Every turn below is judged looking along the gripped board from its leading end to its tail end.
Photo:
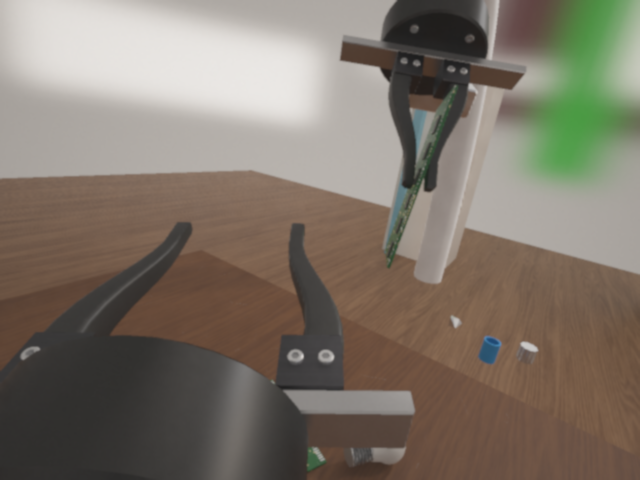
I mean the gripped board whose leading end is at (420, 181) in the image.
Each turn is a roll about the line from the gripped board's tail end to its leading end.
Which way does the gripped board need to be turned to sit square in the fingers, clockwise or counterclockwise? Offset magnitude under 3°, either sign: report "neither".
Counterclockwise
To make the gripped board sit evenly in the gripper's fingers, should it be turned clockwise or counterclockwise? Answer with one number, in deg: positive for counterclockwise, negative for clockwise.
+8
